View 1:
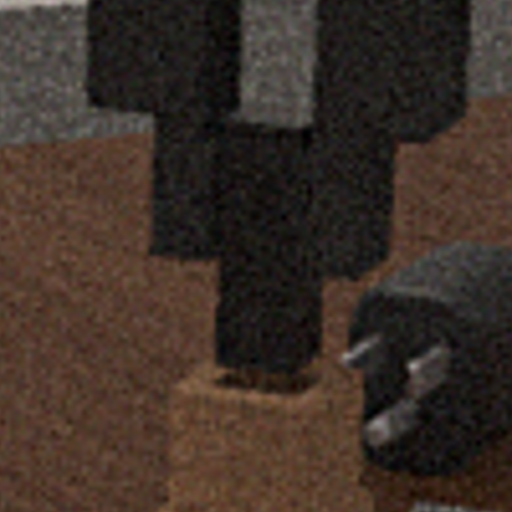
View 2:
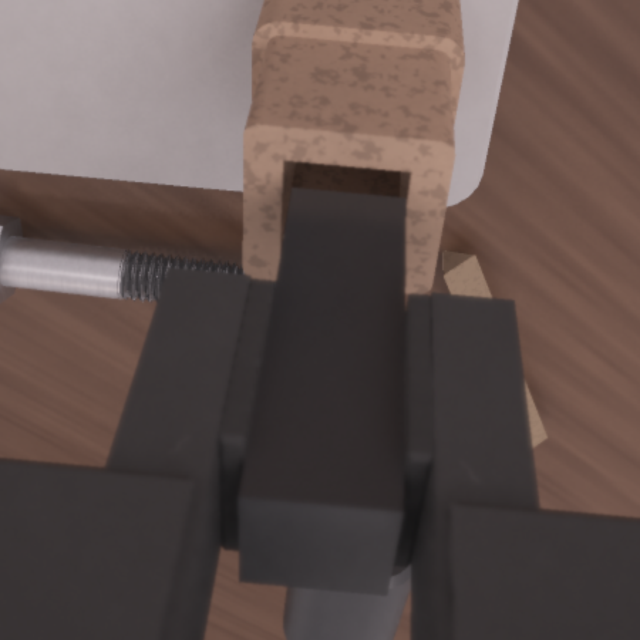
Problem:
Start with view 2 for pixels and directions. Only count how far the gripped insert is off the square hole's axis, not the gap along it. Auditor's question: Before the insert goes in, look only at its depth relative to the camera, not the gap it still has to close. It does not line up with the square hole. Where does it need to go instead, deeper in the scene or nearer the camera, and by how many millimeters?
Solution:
Nearer the camera, 0.7 mm
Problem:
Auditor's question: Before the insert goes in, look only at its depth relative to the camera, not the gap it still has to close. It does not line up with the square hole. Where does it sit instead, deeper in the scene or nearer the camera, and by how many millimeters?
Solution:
Deeper in the scene, 0.7 mm
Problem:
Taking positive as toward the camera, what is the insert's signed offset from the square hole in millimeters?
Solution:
-0.7 mm
